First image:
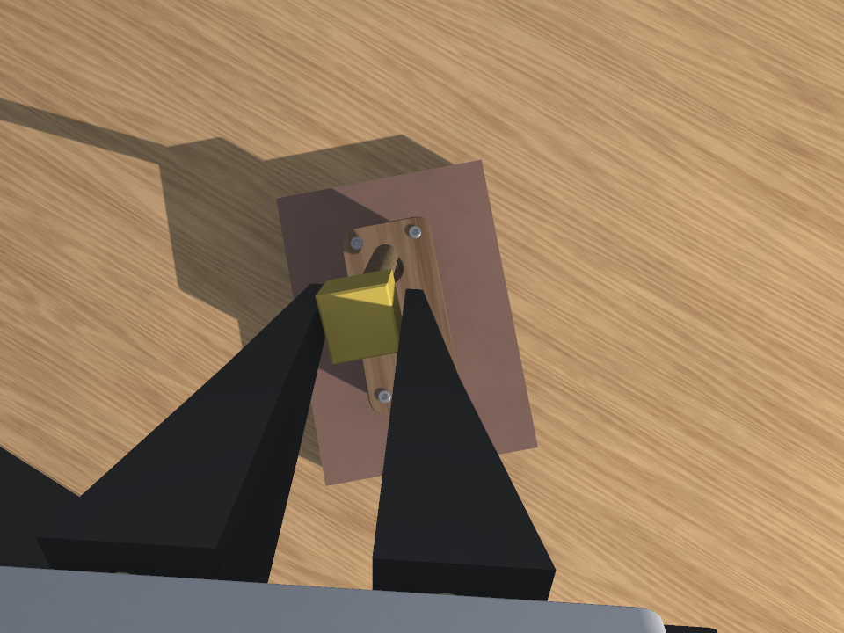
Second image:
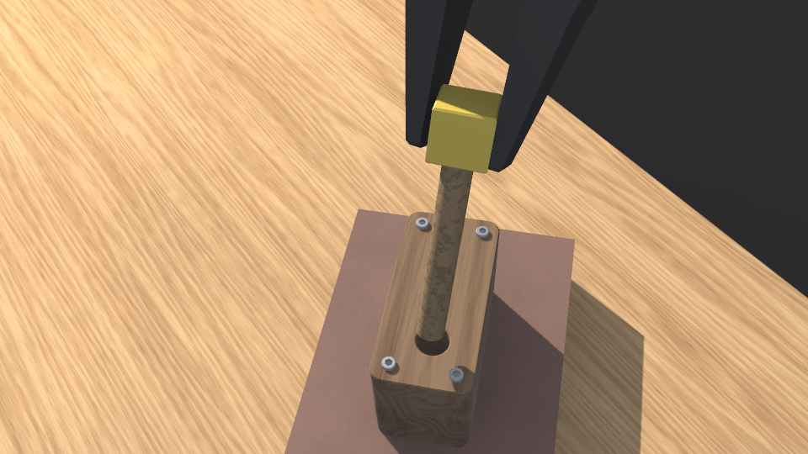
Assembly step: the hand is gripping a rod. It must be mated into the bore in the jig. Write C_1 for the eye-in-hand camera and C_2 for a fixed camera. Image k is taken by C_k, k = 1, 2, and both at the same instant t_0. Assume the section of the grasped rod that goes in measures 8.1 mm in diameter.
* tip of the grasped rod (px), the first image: (385, 256)
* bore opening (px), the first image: (387, 268)
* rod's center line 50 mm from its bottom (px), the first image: (370, 296)
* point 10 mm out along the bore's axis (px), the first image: (385, 263)
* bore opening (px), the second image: (433, 340)
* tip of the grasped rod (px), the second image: (430, 331)
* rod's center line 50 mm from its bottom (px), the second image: (454, 183)
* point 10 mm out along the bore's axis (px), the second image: (432, 323)
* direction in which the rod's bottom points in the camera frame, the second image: [-0.11, 0.83, 0.55]
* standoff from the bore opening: 9.2 mm
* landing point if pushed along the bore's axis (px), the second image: (430, 347)
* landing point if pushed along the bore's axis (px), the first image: (387, 261)
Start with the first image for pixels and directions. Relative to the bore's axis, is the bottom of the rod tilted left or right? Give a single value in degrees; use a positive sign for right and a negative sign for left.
0
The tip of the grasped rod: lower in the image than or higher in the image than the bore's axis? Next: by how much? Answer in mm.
higher, 2.5 mm
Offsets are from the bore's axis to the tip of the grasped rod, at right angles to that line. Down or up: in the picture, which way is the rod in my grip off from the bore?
up
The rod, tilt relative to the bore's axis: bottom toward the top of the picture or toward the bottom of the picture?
up
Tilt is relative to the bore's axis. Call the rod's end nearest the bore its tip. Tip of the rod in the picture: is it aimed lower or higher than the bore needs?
higher
